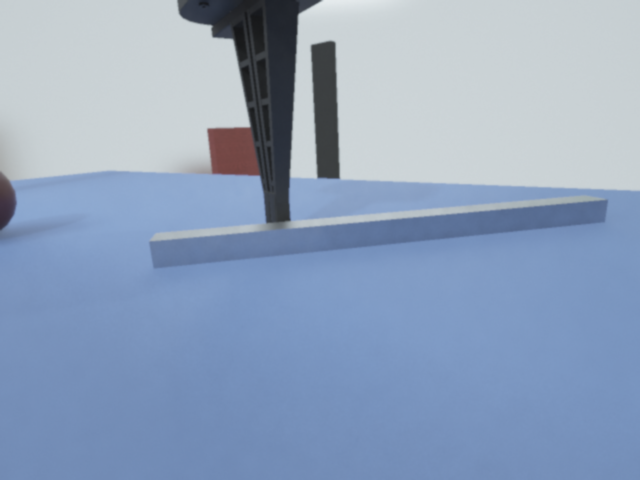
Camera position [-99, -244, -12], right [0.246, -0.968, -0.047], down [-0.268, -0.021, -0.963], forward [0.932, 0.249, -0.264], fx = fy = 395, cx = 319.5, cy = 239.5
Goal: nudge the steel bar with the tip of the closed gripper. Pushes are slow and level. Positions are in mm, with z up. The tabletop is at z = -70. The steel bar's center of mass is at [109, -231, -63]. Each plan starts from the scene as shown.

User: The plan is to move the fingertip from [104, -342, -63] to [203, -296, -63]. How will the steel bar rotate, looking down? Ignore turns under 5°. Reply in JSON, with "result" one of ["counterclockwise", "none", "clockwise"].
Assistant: {"result": "counterclockwise"}

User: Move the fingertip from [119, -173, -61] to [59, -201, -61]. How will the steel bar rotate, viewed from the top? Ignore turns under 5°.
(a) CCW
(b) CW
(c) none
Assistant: a

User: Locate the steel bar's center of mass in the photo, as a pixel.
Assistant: [396, 227]

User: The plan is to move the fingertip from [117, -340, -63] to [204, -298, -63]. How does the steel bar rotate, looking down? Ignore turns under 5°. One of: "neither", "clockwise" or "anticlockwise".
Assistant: anticlockwise

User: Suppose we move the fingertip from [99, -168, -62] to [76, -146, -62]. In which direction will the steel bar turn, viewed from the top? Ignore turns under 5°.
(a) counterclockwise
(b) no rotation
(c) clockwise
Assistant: b
